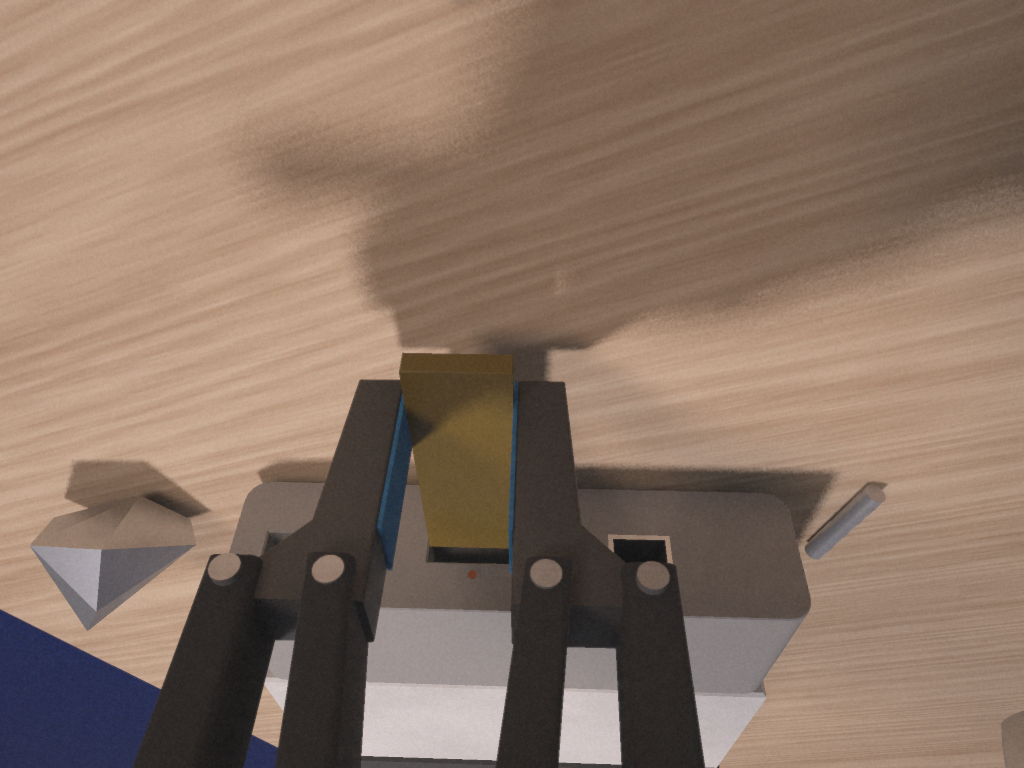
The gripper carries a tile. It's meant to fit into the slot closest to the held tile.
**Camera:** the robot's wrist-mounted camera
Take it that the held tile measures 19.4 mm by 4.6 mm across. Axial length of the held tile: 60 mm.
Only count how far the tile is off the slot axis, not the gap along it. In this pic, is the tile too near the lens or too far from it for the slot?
Too near
